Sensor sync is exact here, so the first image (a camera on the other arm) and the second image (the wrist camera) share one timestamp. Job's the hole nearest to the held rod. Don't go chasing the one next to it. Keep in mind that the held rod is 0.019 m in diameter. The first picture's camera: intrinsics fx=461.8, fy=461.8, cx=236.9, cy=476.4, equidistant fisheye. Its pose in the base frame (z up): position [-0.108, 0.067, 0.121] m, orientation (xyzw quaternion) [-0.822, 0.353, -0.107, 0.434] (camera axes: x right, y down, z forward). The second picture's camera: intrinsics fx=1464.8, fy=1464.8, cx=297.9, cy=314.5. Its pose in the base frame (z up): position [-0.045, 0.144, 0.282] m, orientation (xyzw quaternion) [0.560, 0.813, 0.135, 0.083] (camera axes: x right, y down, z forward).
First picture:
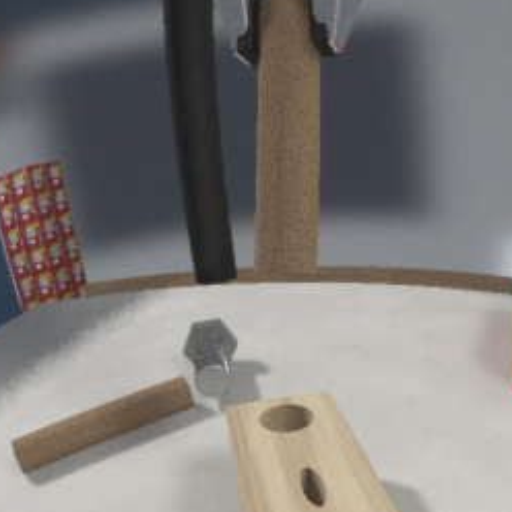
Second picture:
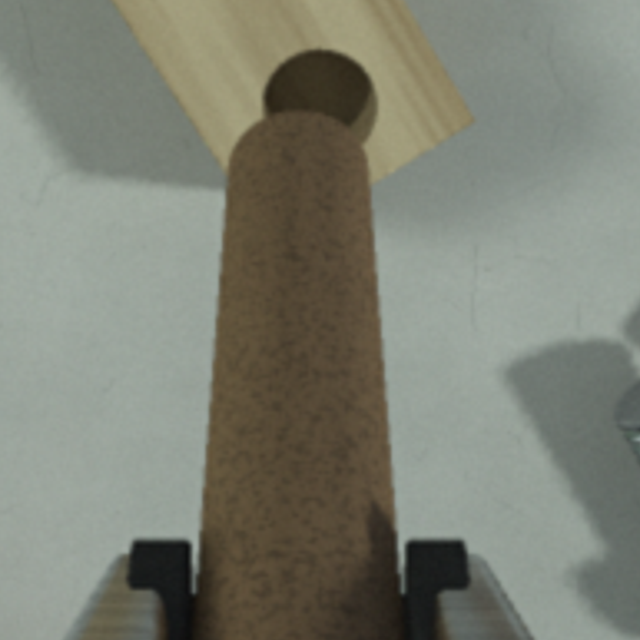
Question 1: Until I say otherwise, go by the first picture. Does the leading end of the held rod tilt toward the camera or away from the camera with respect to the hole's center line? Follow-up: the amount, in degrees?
16.0° toward
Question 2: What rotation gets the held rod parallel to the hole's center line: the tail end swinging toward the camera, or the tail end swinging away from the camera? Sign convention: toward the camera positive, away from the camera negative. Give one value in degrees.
16.0
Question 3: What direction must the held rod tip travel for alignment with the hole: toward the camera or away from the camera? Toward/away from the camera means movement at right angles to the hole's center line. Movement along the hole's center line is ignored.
Away
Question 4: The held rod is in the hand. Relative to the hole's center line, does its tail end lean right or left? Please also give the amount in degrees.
7.6° right
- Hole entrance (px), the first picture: [286, 417]
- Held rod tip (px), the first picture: [285, 274]
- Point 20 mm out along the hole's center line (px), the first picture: [281, 366]
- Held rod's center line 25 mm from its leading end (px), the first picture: [287, 195]
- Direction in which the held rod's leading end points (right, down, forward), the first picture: [-0.02, 0.93, 0.37]
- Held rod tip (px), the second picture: [298, 173]
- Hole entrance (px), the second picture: [319, 107]
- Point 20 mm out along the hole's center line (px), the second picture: [323, 130]
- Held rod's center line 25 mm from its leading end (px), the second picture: [298, 279]
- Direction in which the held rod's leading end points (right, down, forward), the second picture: [0.00, -0.59, 0.81]
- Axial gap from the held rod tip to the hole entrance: 52.1 mm
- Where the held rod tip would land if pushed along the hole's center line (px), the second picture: [293, 104]
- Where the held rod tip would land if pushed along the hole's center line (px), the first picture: [297, 420]
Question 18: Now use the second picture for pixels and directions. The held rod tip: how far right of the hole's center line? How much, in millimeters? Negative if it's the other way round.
-4.5
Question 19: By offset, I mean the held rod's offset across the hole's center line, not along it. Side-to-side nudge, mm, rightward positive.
4.5 mm
